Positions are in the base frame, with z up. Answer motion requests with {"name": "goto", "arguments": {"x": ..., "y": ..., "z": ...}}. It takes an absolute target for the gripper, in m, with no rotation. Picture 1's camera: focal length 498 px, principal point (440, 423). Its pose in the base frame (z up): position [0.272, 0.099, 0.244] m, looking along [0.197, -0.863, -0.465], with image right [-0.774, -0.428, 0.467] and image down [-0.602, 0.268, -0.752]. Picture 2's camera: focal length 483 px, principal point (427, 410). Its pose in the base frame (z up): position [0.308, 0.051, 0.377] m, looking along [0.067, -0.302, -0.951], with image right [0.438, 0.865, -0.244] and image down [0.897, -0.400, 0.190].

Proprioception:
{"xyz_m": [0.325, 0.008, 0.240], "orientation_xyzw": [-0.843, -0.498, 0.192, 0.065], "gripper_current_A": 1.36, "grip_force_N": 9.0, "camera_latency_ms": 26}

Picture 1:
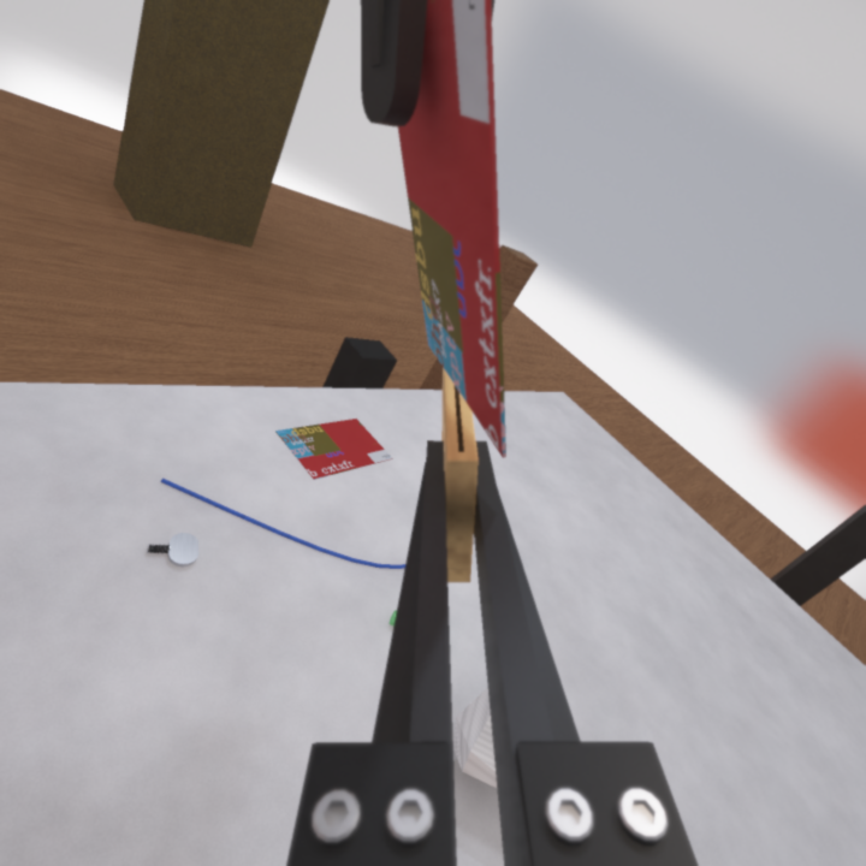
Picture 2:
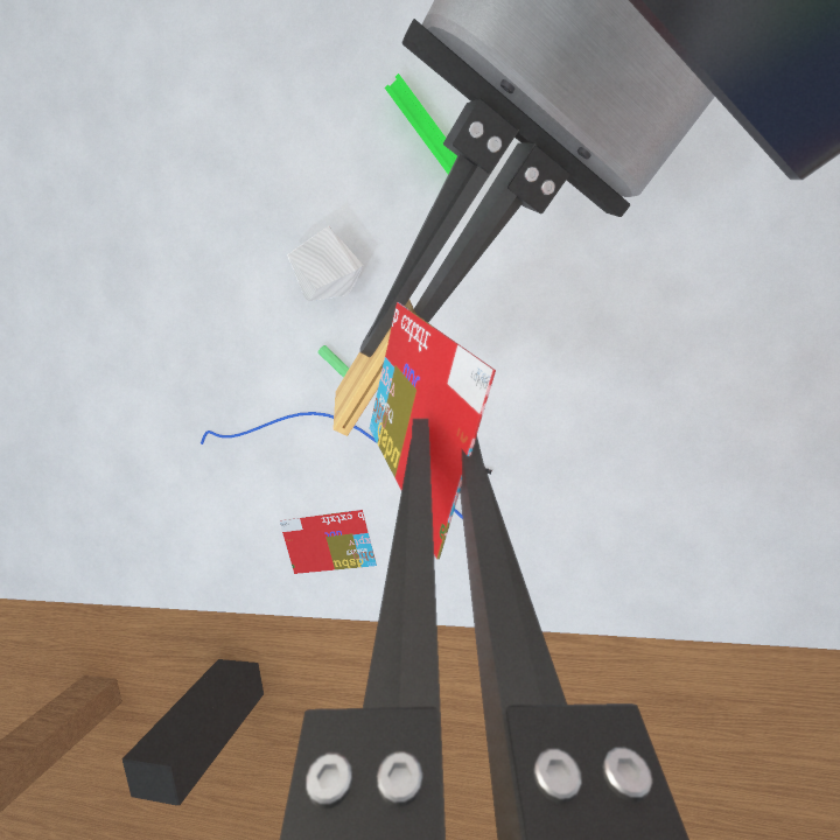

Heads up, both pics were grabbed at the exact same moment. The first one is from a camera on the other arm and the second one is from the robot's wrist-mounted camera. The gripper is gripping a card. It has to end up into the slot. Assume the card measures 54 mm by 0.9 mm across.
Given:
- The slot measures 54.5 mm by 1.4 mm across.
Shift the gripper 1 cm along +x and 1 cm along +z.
{"name": "goto", "arguments": {"x": 0.335, "y": 0.008, "z": 0.250}}
